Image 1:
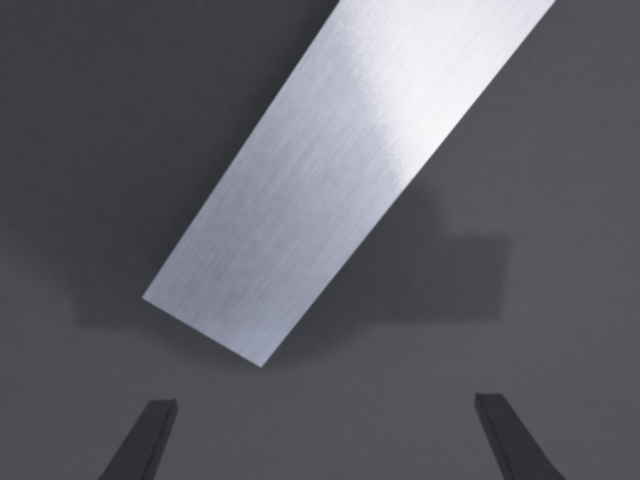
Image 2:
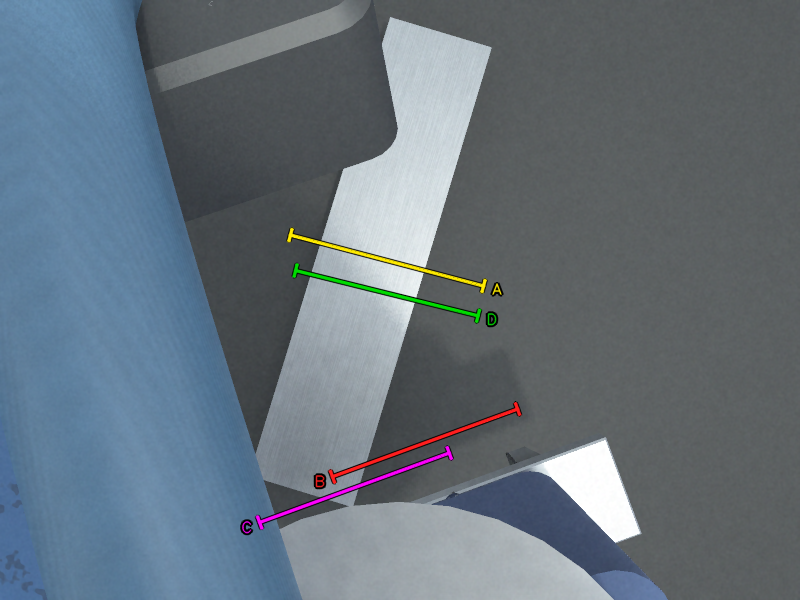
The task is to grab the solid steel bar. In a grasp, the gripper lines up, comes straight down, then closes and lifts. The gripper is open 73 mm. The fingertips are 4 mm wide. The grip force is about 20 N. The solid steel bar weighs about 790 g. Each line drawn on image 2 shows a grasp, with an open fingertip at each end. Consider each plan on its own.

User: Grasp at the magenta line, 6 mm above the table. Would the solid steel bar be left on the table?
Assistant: Yes

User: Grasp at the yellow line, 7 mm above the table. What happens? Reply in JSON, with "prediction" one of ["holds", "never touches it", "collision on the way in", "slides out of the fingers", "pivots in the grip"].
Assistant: {"prediction": "holds"}
